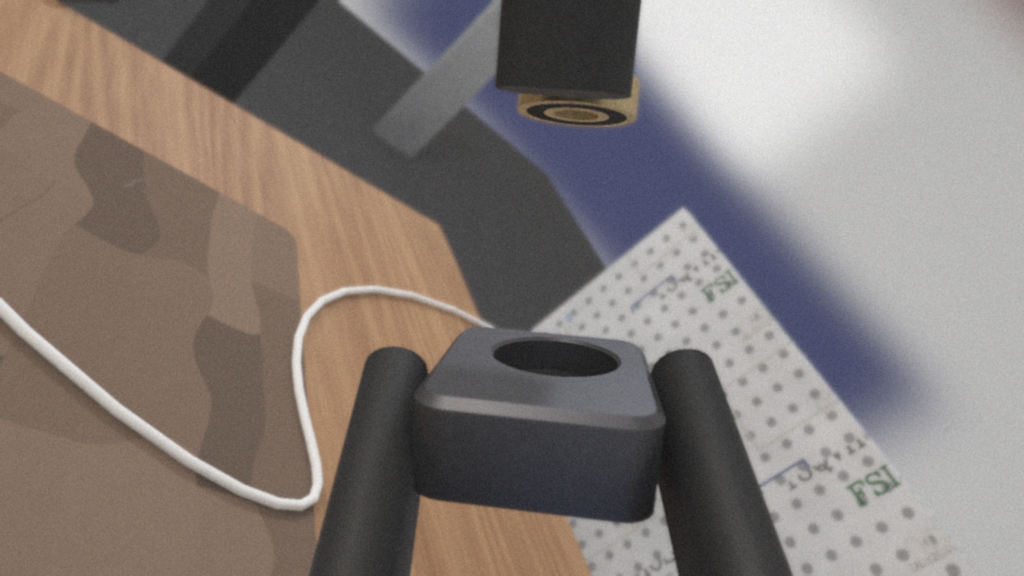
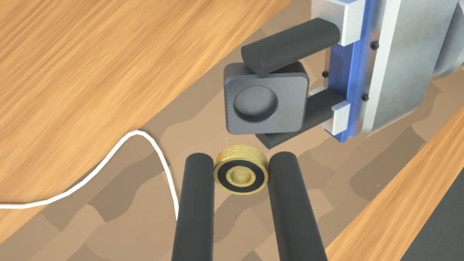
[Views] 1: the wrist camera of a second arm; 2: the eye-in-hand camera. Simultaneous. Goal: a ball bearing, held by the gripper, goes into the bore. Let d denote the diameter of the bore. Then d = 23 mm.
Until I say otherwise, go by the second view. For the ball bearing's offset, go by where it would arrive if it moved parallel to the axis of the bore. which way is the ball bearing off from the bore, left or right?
left
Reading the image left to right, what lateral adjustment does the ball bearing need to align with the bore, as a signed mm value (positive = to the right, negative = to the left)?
+9.8 mm
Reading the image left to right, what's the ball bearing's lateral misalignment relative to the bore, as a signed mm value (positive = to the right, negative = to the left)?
-9.8 mm
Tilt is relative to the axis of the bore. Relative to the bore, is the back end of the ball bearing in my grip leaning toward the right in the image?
No
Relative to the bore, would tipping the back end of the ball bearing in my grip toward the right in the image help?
Yes
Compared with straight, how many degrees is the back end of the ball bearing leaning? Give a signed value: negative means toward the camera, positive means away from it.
-2°
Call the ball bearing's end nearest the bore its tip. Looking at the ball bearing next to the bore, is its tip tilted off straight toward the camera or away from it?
Its tip is tilted off away from the camera.
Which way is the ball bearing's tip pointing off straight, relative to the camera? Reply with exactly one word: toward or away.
away
